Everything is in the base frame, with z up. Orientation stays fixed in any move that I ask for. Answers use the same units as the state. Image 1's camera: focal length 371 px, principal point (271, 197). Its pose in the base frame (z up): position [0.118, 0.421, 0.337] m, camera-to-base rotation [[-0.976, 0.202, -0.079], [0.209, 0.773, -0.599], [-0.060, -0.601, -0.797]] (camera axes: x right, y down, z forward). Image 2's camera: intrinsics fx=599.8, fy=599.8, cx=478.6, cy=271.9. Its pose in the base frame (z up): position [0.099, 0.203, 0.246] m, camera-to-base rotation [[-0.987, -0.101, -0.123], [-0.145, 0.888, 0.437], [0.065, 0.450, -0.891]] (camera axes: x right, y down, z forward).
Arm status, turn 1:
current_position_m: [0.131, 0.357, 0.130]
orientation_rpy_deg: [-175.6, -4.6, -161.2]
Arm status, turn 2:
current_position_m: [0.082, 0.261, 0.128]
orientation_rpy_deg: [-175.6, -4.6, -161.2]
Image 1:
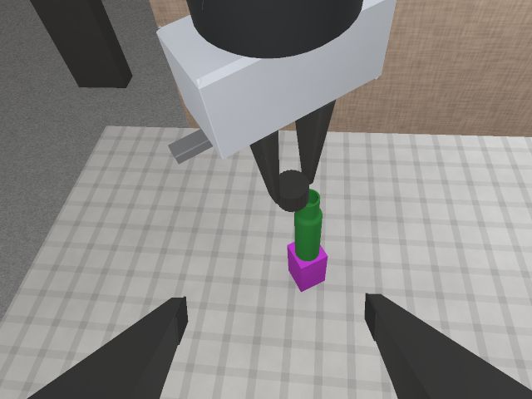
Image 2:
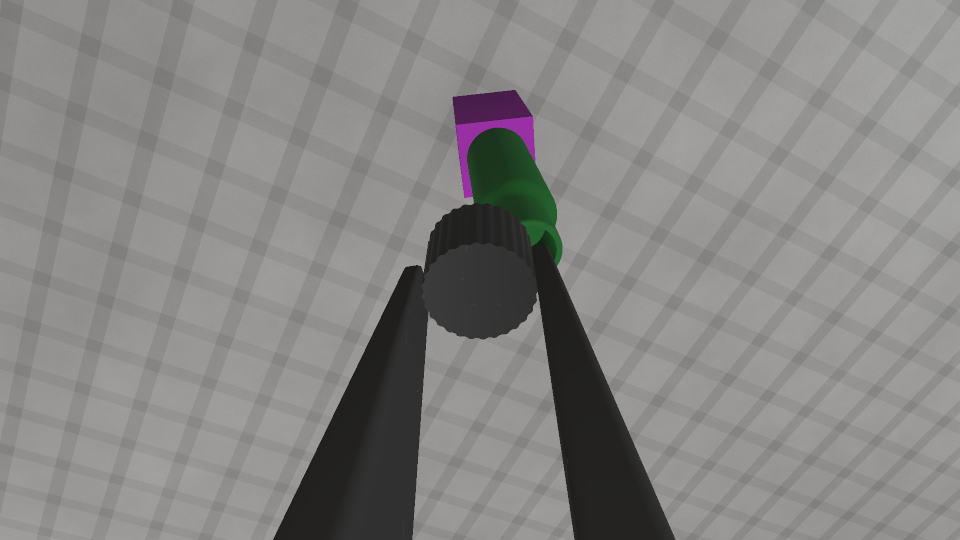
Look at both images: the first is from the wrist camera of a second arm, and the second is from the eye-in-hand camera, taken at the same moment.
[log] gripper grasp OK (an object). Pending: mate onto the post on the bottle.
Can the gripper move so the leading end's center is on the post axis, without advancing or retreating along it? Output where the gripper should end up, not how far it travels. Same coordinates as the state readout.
[0.070, 0.262, 0.128]
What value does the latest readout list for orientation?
[-175.6, -4.6, -161.2]
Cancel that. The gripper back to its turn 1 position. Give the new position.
[0.131, 0.357, 0.130]
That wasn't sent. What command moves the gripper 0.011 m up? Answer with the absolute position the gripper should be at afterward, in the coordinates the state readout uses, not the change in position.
[0.082, 0.261, 0.139]
